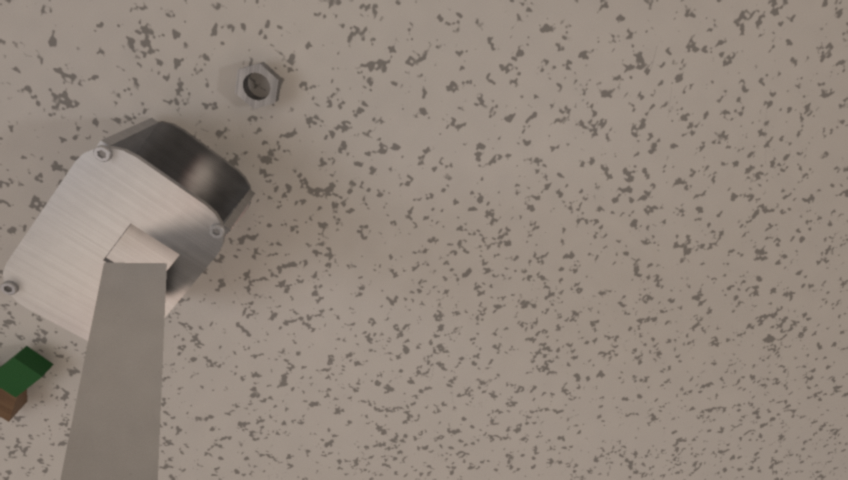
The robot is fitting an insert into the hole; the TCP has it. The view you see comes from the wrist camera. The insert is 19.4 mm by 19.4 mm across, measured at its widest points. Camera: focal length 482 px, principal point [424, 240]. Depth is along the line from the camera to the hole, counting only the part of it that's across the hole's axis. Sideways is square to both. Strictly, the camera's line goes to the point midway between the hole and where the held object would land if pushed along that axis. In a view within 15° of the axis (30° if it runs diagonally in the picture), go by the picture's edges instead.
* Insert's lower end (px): [136, 283]
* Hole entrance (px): [141, 257]
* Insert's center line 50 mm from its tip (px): [123, 392]
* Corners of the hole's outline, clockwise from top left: [130, 223], [179, 254], [151, 289], [102, 260]
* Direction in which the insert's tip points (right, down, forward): [-0.37, -0.57, 0.74]
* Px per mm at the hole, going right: 2.9
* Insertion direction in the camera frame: [-0.09, -0.42, 0.90]
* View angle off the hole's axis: 35°
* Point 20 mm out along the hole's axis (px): [115, 284]
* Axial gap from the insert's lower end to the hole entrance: 6.8 mm
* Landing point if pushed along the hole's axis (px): [144, 274]
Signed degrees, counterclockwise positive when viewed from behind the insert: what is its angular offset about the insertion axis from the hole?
+28
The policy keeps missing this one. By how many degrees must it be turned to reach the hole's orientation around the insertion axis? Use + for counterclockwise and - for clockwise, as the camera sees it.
-28°
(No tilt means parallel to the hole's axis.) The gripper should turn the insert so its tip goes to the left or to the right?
So the tip goes to the right.
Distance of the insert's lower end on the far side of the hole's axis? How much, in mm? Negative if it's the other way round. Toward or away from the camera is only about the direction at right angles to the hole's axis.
5.4
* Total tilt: 21°
